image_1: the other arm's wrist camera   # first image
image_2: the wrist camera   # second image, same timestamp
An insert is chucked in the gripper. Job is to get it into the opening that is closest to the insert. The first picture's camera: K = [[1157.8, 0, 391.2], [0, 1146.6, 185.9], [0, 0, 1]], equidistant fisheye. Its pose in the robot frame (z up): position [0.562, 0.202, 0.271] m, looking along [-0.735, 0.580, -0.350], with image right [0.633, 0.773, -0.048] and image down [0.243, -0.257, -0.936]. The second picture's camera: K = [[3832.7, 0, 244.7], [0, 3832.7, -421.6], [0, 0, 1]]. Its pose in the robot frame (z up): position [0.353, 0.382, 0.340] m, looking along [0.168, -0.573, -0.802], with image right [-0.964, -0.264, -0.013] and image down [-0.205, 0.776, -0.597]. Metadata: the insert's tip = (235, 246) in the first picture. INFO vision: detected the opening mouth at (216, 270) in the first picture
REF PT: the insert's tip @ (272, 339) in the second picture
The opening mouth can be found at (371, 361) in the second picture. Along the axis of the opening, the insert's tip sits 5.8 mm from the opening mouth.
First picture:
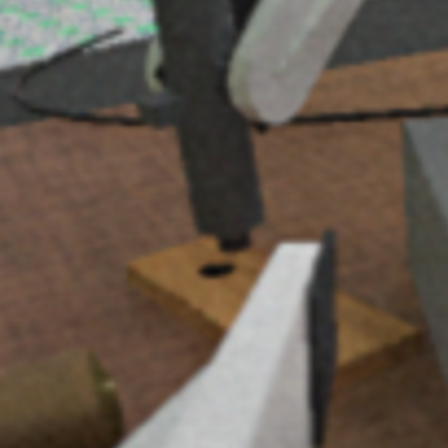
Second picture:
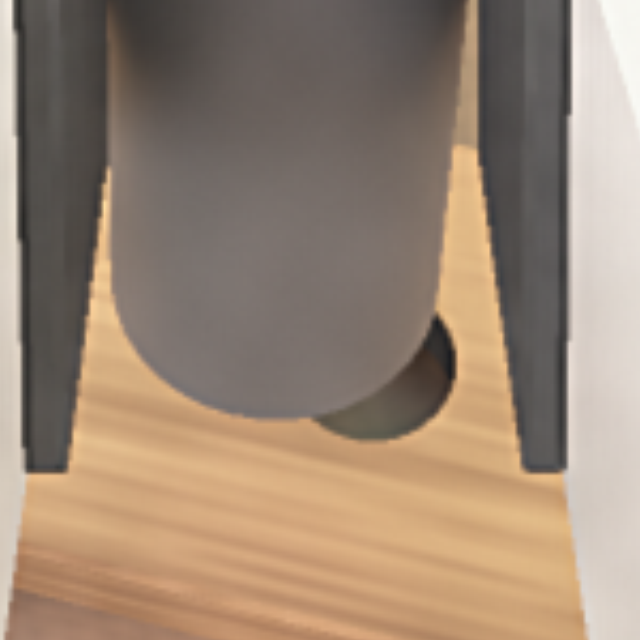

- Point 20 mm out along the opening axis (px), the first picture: (206, 179)
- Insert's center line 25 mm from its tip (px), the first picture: (213, 132)
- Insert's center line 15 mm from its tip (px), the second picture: (279, 158)
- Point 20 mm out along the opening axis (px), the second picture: (377, 158)
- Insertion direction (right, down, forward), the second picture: [0.01, 0.60, 0.80]
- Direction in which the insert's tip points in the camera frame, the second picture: [-0.02, 0.66, 0.75]
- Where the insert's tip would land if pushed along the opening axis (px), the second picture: (273, 393)
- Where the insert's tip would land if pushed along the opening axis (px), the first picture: (238, 272)
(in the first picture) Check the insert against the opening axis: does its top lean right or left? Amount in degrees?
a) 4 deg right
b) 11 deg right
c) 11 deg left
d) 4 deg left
d
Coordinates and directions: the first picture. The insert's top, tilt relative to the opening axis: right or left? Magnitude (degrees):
Left, 4 deg
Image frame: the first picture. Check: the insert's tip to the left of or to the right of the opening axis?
Right
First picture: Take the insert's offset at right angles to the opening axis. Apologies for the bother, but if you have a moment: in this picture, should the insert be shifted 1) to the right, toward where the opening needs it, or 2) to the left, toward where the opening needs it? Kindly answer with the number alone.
2
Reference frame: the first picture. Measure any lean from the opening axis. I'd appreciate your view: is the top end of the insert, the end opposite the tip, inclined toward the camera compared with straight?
Yes
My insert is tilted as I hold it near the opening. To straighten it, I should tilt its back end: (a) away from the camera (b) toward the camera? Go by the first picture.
a
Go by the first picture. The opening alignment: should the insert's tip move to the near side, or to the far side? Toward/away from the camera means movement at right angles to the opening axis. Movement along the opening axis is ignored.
Far side
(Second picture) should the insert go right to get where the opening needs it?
yes
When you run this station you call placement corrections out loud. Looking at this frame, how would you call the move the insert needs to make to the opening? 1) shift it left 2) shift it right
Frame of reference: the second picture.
2
